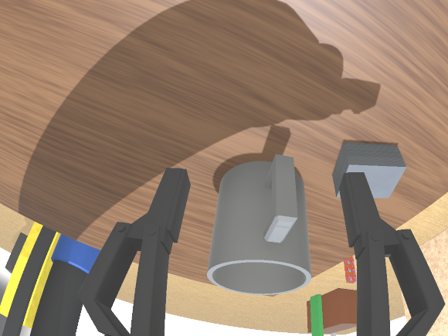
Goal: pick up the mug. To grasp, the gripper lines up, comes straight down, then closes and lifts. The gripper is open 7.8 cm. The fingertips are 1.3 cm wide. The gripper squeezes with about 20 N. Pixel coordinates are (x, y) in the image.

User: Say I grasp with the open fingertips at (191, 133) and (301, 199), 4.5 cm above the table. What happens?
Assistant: It slips out as the fingers close.
